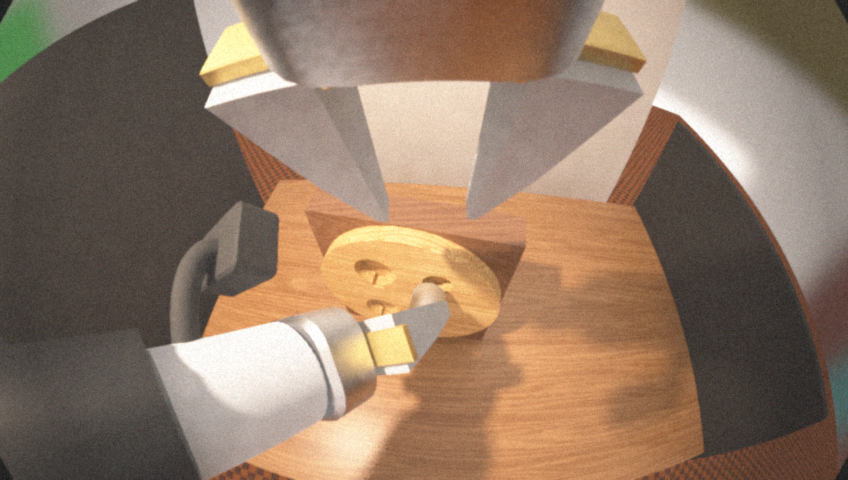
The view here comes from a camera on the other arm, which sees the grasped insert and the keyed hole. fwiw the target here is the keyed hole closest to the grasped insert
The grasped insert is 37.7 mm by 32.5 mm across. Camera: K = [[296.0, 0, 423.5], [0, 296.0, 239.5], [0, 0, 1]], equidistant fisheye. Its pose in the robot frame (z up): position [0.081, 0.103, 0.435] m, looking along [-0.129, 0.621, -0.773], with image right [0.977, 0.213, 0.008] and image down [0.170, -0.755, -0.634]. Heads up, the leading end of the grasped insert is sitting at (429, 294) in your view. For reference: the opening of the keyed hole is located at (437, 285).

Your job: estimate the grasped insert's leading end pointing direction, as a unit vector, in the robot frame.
[-0.02, 0.96, -0.27]

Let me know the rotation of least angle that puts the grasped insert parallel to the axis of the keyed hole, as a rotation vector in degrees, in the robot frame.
[16, 0, -1]

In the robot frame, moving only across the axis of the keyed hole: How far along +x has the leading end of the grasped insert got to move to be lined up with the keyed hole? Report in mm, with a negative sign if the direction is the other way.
+5.9

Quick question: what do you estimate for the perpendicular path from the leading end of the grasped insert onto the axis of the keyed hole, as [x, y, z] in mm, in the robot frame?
[5.9, 0.0, 0.2]

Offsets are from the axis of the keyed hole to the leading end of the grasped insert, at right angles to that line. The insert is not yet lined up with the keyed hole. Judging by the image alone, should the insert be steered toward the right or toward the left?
Toward the right

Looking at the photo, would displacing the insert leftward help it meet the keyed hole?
No

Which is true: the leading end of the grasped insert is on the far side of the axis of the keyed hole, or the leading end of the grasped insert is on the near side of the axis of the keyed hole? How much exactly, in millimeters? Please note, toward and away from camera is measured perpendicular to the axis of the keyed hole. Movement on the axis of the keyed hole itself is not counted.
0.7 mm to the far side

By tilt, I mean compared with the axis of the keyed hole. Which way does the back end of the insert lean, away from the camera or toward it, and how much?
Toward the camera, 16 degrees.

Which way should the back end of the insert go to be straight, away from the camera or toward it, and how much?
Away from the camera, 16 degrees.

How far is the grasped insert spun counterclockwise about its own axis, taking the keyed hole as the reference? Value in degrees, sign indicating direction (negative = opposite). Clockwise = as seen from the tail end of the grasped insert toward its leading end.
+35

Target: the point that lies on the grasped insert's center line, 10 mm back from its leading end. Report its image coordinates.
(427, 301)

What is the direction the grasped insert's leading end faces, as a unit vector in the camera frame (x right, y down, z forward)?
[0.19, -0.56, 0.81]

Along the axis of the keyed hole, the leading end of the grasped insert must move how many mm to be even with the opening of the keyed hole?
12.5 mm

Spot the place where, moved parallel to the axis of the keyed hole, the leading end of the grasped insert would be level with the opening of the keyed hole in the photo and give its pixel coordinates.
(431, 284)
